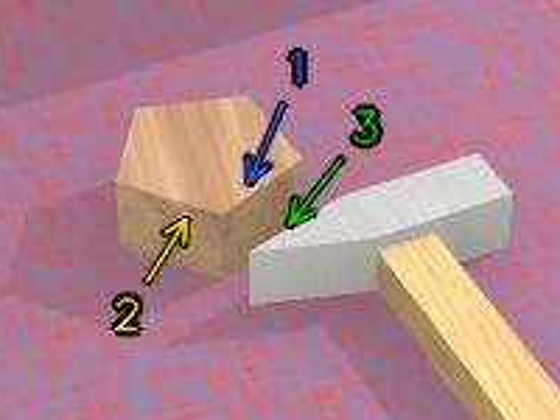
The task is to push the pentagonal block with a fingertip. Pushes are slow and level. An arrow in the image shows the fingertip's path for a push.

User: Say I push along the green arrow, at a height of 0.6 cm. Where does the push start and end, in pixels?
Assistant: From (341, 159) to (290, 223)

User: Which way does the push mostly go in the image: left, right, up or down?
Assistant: down

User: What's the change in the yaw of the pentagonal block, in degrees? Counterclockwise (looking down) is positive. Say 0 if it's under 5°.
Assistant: -22
